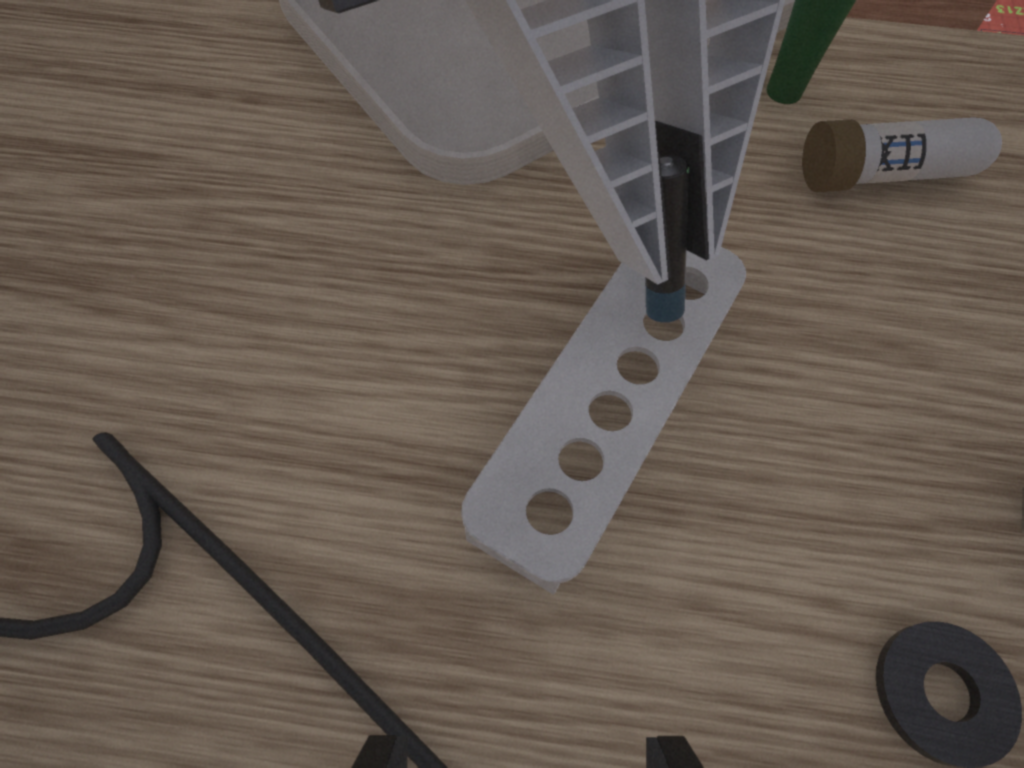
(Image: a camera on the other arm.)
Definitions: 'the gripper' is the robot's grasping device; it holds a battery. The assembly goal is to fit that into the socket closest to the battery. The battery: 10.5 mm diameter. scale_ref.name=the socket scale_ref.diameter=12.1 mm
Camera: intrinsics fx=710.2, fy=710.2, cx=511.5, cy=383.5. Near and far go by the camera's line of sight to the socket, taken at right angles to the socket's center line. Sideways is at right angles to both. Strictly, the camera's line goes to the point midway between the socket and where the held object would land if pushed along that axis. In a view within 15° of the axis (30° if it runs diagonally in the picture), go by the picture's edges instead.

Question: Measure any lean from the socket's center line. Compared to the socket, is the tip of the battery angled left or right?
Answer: Right.
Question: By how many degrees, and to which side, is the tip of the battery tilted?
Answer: 15.8° to the right
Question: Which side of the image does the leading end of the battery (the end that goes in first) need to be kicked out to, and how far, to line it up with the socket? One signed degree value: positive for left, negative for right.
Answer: 15.8°
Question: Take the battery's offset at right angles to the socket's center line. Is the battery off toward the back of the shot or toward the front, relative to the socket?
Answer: Toward the front
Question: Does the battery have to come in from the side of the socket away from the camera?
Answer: No
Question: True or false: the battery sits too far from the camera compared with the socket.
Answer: False
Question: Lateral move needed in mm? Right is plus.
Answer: 1 mm
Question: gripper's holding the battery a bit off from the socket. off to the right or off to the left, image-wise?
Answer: to the left
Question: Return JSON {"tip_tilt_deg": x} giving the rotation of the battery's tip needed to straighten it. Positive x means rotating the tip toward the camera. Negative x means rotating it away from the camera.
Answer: {"tip_tilt_deg": -12.4}
